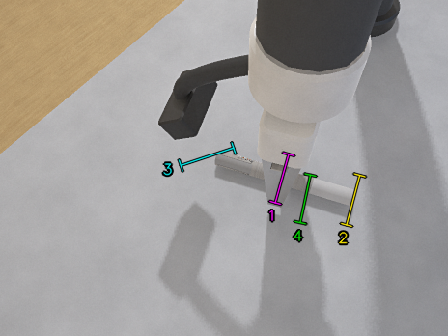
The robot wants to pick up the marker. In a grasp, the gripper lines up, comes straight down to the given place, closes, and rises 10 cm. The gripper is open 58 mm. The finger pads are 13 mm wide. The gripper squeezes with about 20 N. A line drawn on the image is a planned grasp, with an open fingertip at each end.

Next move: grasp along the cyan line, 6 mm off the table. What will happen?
A finger catches its edge, and pushes it aside.
